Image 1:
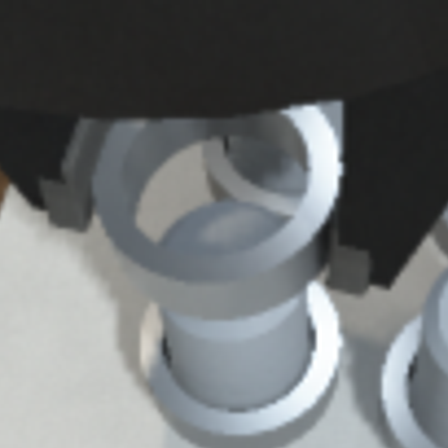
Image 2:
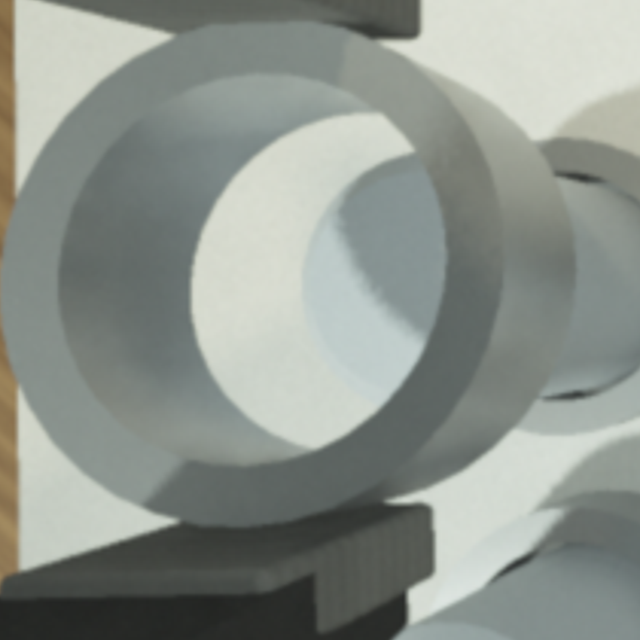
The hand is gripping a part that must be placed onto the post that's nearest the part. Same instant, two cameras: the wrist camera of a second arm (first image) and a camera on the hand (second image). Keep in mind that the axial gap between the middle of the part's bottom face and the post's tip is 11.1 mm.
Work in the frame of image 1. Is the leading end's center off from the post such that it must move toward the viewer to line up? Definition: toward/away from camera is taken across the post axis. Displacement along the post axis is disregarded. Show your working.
Image 1: leading end at [226, 213], post at [227, 262]
Image 2: leading end at [359, 280], post at [419, 282]
Let g be the gap along the axis, d the offset away from image 1's camera, and s the offset to the right in image 1
s ≈ 0.7 mm
In image 1 it looks 6.5 mm out along the axis: 0.45 g + 0.89 d = 6.5
In image 2 it looks 3.8 mm out along the axis: 0.49 g - 0.79 d - 0.37 s = 3.8
Solving: g = 11.1 mm, d = 1.7 mm
=> yes
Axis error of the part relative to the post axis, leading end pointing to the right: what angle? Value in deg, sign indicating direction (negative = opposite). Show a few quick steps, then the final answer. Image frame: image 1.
Leading end at [226, 213]
10 mm back along its center line: [215, 175]
If it were straight, that would be at [220, 176]
The difference has a component of 4.8 px to the left
At about 7.9 px/mm, that's 4.8 / 7.9 = 0.6 mm
Its rear end leans asin(0.6 / 10) = 3° that way, so its leading end points to the right
=> 3
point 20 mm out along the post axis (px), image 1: [217, 192]
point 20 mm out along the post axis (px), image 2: [245, 278]
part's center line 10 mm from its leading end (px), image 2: [261, 267]
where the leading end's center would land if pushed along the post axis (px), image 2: [441, 282]
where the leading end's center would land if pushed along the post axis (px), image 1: [231, 251]
